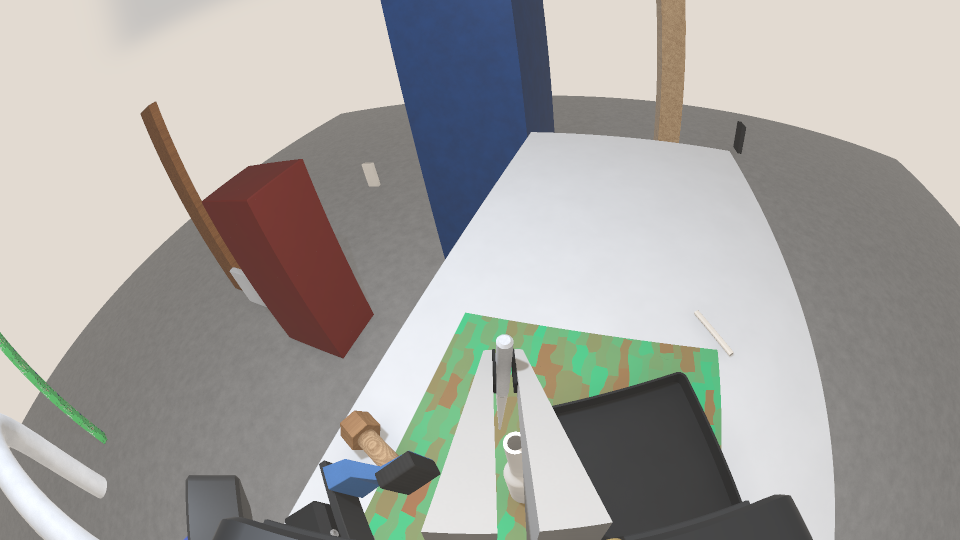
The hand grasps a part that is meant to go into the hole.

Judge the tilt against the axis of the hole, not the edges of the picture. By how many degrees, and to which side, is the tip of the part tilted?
6° to the left
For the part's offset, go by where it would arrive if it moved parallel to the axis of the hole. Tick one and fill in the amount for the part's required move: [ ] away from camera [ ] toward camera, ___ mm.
Toward camera, 6 mm
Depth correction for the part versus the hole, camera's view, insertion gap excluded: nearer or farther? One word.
nearer
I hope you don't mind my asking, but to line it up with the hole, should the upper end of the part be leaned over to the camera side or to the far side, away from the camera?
Far side
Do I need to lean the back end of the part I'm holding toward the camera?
No.
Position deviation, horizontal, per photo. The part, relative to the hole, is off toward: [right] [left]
Left
